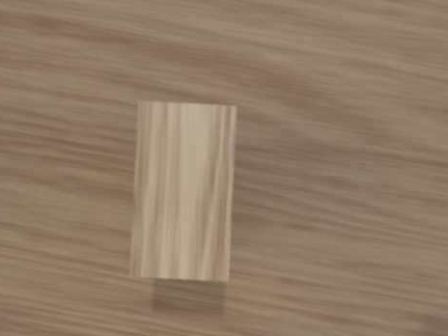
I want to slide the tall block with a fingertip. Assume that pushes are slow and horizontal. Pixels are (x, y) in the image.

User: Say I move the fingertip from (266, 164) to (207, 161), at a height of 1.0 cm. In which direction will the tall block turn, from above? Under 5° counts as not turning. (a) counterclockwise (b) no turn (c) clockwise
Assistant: a
